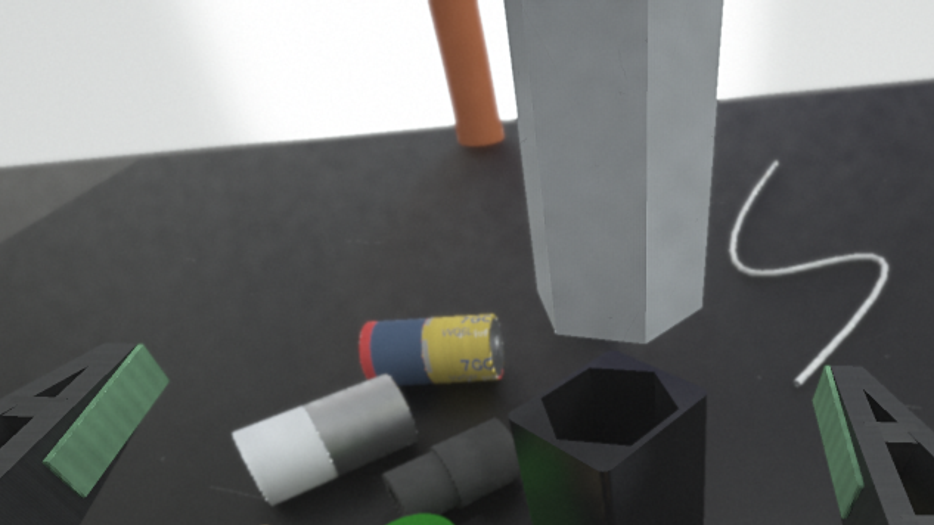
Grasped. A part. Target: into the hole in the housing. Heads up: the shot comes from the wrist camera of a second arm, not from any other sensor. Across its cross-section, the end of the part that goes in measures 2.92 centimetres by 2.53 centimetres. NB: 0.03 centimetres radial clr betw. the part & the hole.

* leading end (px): (618, 299)
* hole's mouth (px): (608, 403)
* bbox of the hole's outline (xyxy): [542, 367, 675, 445]
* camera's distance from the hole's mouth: 13.1 cm
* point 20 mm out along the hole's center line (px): (600, 318)
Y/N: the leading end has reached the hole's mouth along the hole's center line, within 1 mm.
no
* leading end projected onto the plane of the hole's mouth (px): (627, 423)
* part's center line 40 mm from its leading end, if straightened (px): (597, 28)
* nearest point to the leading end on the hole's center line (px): (596, 282)
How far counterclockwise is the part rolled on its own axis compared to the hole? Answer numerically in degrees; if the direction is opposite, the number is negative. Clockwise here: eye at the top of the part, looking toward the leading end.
0
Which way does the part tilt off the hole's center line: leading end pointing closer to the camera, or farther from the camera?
farther
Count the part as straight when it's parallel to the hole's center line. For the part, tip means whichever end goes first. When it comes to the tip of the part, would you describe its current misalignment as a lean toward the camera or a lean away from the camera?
Away
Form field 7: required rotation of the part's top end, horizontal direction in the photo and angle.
Left, 2°
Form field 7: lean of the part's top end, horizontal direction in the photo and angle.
Right, 2°
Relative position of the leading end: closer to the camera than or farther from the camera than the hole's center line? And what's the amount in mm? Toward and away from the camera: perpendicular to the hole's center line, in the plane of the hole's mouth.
closer, 7.3 mm
